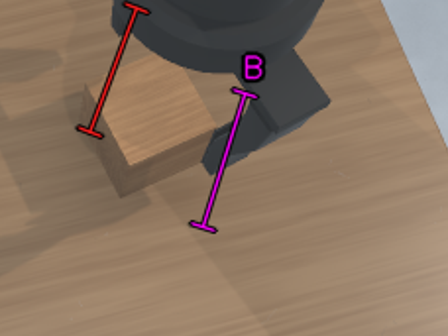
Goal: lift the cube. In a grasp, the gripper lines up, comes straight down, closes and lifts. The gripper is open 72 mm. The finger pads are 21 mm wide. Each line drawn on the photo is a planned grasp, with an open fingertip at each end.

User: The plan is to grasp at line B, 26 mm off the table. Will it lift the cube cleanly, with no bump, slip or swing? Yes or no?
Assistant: No
